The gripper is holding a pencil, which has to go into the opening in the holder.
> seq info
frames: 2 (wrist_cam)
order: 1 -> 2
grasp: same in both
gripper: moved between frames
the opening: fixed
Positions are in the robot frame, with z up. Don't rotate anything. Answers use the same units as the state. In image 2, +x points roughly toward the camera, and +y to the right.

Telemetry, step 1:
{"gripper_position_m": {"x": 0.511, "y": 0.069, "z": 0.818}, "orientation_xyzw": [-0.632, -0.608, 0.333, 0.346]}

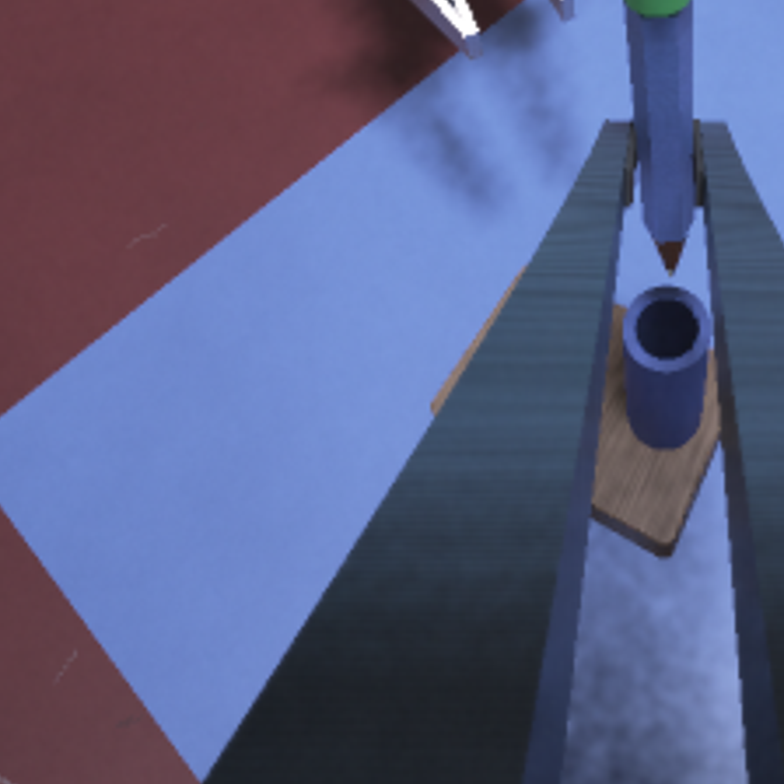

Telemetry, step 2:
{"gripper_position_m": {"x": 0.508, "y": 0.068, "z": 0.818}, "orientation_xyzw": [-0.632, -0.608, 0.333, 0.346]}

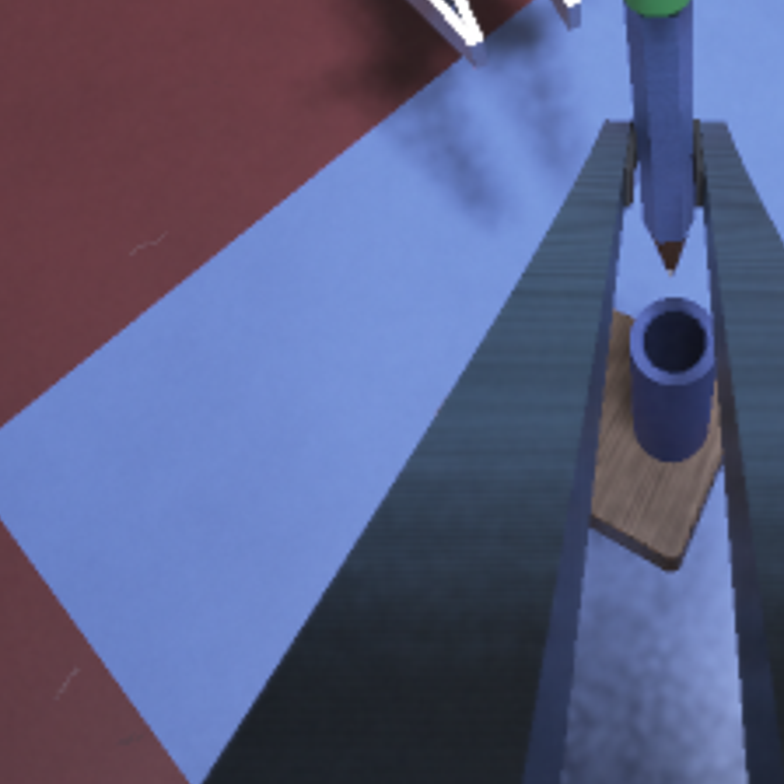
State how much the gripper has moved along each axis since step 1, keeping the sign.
{"x": -0.003, "y": -0.001, "z": 0.000}

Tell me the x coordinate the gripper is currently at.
0.508 m

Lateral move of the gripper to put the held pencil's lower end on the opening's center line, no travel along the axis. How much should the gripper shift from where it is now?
{"x": 0.009, "y": 0.001, "z": 0.000}
